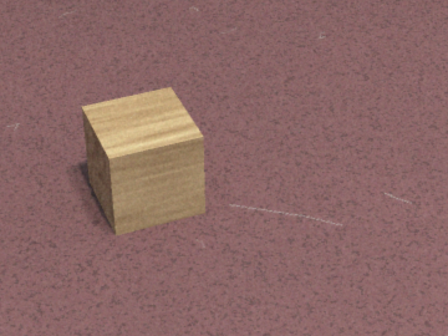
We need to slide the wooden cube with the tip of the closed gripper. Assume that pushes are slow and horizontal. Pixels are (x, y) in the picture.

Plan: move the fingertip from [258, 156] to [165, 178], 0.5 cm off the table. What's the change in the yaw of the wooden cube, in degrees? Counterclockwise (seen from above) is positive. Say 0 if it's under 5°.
0
